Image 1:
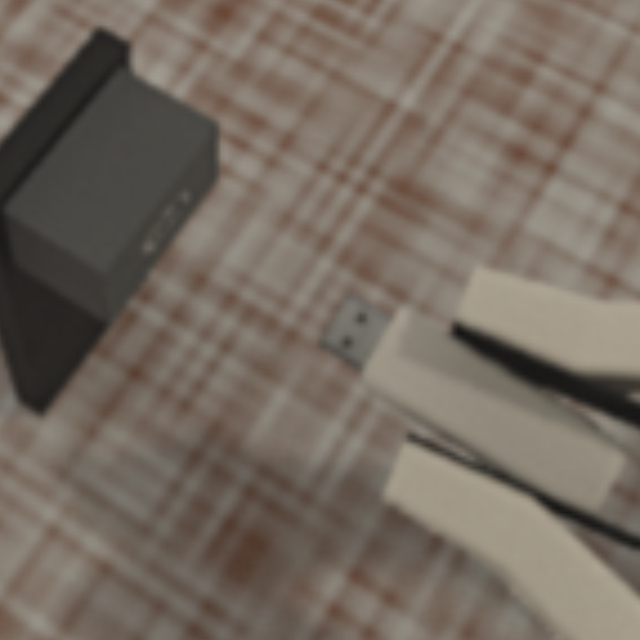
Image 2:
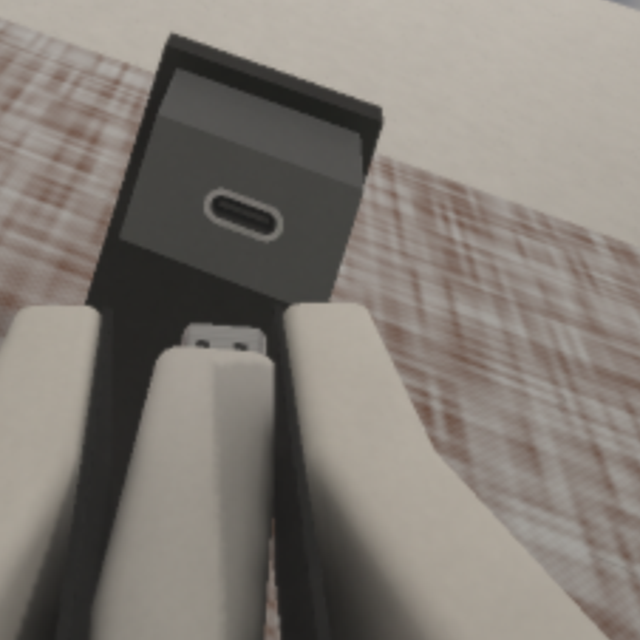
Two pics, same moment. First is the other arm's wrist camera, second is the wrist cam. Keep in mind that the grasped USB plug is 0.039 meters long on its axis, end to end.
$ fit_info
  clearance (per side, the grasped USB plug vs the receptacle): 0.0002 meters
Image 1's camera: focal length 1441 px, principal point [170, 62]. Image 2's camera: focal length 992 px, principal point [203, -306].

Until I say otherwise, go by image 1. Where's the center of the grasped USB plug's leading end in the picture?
[333, 318]
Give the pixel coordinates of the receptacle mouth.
[166, 221]
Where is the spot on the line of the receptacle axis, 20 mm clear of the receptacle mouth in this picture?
[290, 296]
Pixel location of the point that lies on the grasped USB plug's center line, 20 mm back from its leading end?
[469, 400]
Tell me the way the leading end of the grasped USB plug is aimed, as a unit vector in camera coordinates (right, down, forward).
[-0.83, -0.46, 0.32]
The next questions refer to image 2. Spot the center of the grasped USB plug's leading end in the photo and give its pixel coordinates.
[225, 337]
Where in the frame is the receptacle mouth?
[243, 214]
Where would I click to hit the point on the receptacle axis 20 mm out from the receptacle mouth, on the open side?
[227, 309]
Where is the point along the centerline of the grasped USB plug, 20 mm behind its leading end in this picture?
[199, 493]
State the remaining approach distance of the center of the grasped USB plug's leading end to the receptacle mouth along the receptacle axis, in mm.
27 mm
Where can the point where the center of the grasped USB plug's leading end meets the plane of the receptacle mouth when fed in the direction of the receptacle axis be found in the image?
[246, 205]
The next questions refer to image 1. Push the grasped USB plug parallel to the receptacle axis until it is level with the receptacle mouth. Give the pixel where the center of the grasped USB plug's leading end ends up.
[166, 217]
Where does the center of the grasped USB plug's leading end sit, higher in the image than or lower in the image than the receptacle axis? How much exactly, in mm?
0 mm
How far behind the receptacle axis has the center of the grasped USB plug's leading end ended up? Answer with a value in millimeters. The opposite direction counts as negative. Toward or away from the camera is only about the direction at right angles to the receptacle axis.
-1
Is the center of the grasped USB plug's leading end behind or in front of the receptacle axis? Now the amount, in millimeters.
1 mm in front
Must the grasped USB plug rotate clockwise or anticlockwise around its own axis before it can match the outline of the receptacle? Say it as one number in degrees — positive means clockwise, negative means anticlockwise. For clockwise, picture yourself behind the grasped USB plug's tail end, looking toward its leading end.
17
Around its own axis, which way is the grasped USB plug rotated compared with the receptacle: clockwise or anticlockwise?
Anticlockwise
